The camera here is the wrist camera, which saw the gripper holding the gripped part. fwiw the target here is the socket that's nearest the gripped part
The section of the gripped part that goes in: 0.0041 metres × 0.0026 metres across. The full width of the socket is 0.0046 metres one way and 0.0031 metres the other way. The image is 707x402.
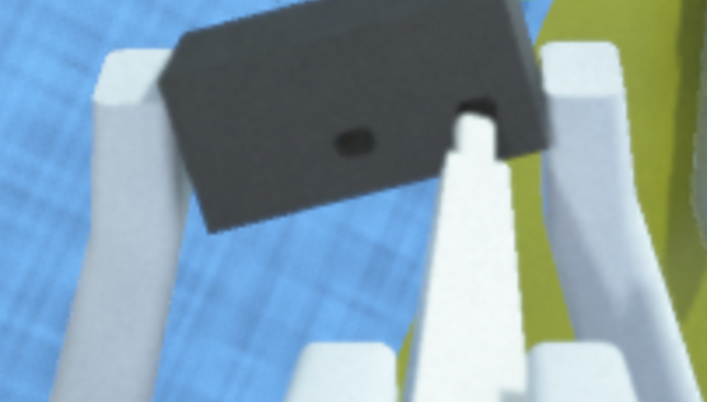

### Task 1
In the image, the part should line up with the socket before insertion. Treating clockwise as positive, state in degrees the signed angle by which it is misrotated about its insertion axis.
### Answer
+31°
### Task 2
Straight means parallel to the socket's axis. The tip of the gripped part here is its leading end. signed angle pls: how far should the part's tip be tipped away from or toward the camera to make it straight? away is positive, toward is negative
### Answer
+21°
